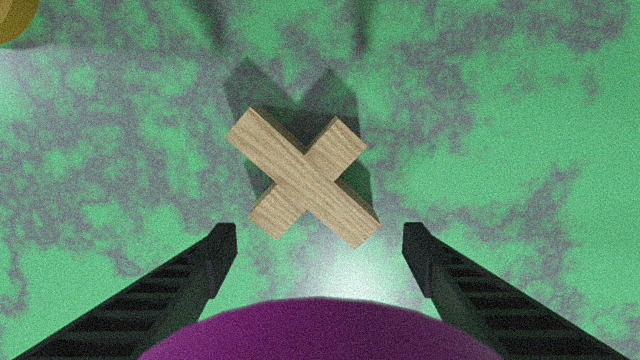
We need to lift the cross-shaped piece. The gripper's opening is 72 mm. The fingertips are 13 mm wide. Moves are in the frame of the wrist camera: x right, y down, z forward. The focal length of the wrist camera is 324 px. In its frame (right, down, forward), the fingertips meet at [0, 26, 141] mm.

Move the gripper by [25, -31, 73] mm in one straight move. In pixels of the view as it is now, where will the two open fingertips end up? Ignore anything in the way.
[303, 171] and [411, 171]

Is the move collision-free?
No
